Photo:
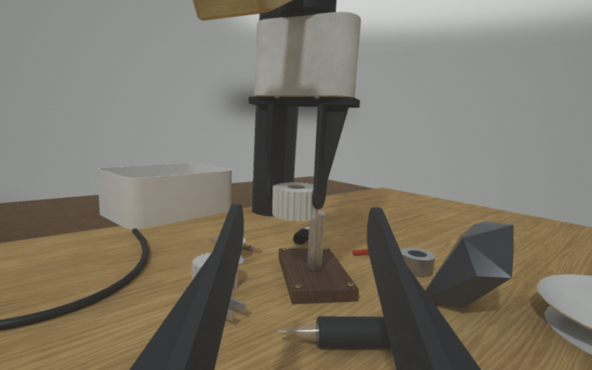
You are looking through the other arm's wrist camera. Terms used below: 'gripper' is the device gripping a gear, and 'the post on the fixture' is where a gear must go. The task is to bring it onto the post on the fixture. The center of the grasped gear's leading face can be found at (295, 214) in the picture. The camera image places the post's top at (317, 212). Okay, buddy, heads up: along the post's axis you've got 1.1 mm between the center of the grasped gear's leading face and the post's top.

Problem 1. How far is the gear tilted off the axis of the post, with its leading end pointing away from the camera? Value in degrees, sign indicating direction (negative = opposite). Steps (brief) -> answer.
If it were straight, the gear would be seen about 75° from end-on
It's seen about 73° from end-on
Its rear end leans 75 - 73 = 2° closer to the camera, so its leading end points farther from the camera
=> +2
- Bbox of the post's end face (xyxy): [311, 210, 323, 213]
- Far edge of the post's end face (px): (317, 210)
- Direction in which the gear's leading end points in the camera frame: [-0.03, 0.98, 0.21]
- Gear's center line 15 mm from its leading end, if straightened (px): (296, 196)
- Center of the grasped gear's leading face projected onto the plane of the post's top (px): (295, 215)
